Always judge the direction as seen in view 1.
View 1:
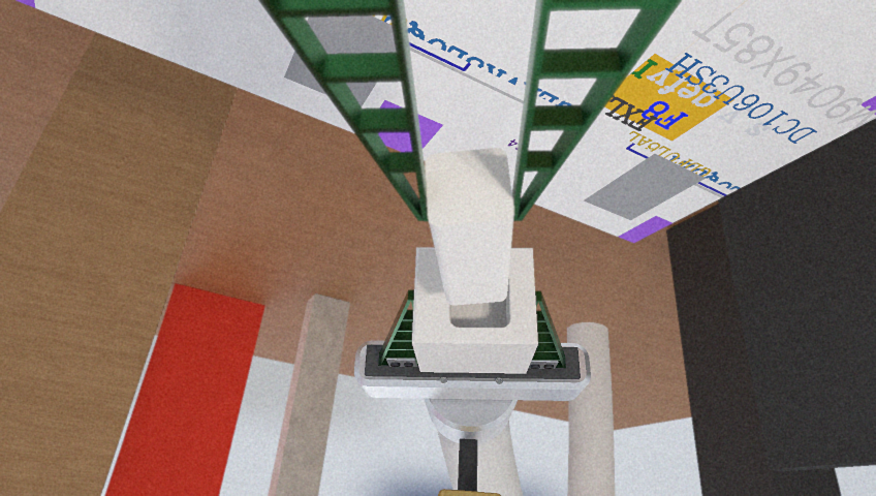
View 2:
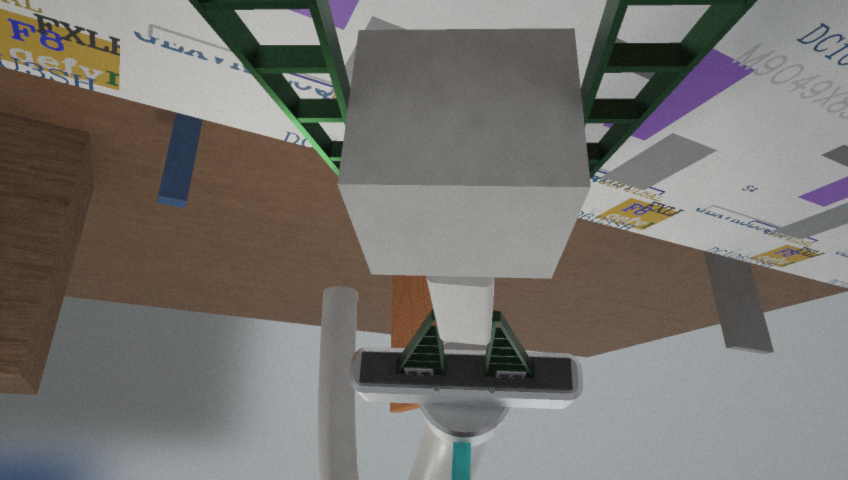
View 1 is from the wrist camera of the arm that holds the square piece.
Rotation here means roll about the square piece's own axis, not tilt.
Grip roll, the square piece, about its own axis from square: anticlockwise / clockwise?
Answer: anticlockwise
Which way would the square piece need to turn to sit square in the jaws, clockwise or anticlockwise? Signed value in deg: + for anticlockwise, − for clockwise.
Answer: -5
